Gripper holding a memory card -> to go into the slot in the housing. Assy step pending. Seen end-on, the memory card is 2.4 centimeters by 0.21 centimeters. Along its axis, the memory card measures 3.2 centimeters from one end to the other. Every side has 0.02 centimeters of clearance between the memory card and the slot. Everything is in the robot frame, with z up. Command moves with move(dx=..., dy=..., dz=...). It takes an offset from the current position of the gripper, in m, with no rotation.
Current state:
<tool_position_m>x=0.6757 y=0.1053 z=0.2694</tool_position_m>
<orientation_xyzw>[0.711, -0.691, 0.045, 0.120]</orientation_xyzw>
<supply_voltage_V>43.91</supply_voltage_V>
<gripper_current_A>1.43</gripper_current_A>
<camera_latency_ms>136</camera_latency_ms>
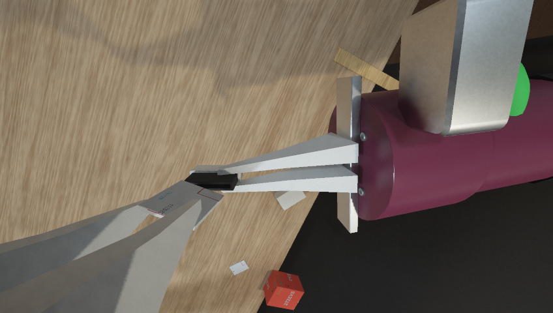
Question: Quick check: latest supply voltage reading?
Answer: 43.91 V
